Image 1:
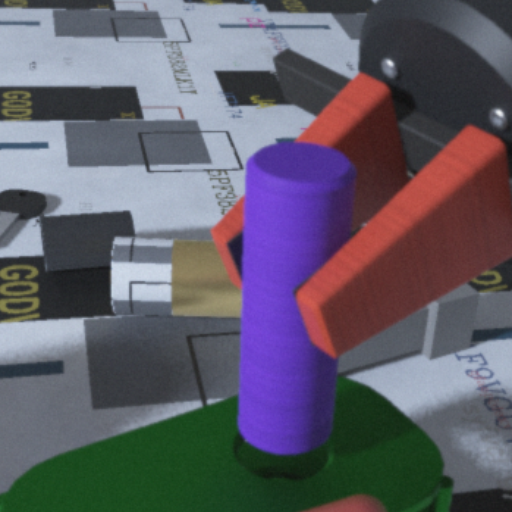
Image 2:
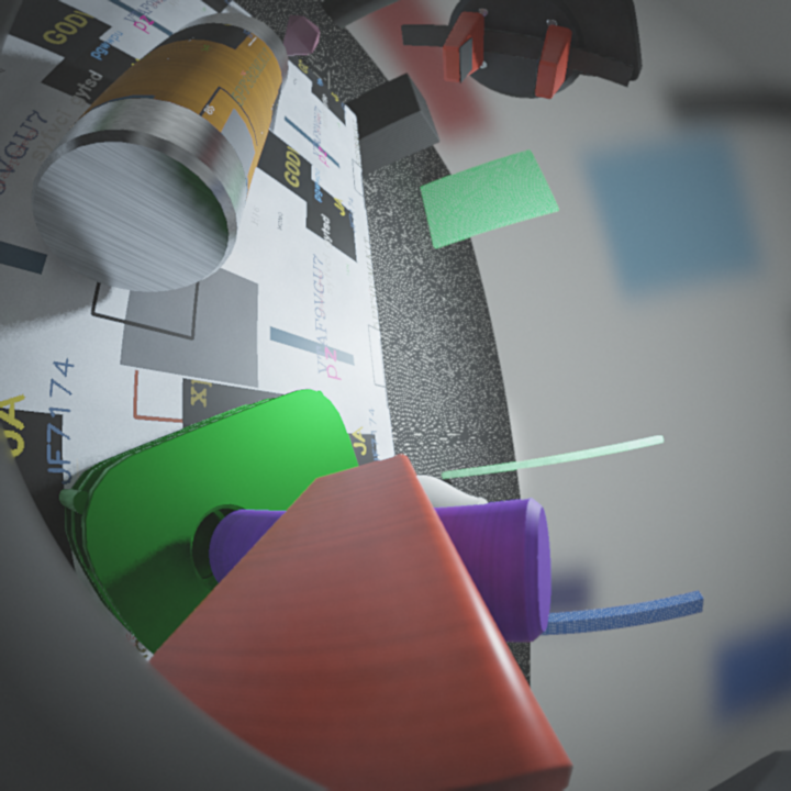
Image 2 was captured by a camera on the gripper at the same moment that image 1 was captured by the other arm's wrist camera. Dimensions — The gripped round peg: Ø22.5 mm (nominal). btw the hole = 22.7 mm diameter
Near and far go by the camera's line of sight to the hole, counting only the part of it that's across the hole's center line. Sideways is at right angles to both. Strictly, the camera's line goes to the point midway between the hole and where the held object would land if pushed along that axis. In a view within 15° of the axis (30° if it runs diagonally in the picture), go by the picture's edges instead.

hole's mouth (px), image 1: [283, 447]
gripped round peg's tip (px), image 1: [285, 428]
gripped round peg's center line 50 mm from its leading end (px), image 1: [296, 245]
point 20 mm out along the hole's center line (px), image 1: [288, 381]
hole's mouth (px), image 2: [231, 550]
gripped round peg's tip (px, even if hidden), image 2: [243, 553]
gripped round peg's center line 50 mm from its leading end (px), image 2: [430, 572]
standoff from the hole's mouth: 6 mm
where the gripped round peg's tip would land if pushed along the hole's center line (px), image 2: [230, 550]
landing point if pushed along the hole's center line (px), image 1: [284, 447]
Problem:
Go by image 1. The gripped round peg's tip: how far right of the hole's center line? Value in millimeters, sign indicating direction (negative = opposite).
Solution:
0
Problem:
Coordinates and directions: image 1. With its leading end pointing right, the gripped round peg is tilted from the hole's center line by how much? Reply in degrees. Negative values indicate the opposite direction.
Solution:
0
